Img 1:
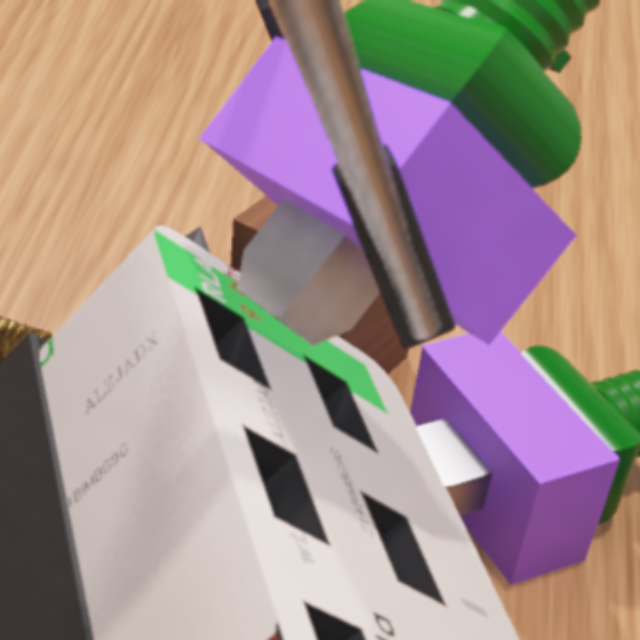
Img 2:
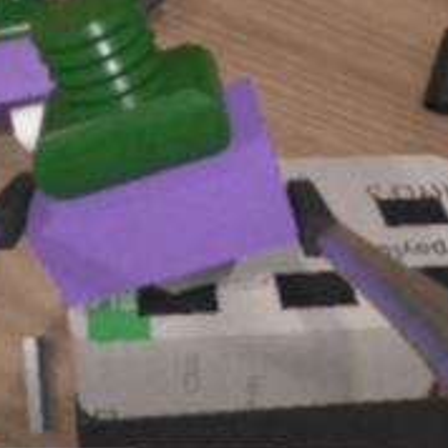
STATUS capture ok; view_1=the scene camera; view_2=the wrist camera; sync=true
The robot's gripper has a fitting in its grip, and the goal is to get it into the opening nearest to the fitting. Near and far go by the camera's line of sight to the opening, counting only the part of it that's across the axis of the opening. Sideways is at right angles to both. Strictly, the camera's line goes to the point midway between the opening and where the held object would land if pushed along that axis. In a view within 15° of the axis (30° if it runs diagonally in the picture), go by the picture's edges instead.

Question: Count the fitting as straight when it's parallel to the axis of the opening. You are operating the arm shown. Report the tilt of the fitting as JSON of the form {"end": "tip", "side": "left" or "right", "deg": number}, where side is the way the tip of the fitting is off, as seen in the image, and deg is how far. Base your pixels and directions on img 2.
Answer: {"end": "tip", "side": "right", "deg": 20}
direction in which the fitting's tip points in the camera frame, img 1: [-0.61, 0.79, 0.10]
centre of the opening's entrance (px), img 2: (177, 296)
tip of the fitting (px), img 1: (274, 317)
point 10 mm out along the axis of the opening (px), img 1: (271, 299)
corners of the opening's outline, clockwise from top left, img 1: (193, 285), (244, 317), (272, 391), (219, 359)
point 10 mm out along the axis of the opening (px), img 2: (178, 269)

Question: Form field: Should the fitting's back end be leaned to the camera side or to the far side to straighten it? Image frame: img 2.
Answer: The back end should be leaned 2° to the camera side.

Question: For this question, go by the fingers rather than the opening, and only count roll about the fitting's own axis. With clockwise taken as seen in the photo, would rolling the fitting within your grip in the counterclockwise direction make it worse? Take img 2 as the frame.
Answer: Yes

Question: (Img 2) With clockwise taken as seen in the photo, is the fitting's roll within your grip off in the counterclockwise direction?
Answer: Yes
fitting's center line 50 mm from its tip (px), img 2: (125, 108)
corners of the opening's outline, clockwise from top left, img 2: (136, 279), (214, 275), (220, 313), (137, 317)
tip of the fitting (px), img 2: (200, 272)
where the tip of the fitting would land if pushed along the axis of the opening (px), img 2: (199, 297)
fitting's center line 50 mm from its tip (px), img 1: (462, 74)
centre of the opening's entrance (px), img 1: (232, 337)
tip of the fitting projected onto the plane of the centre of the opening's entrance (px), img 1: (235, 355)

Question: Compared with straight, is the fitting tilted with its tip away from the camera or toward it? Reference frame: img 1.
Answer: It's tilted with its tip toward the camera.

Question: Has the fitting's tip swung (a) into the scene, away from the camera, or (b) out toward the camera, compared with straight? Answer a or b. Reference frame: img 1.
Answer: b
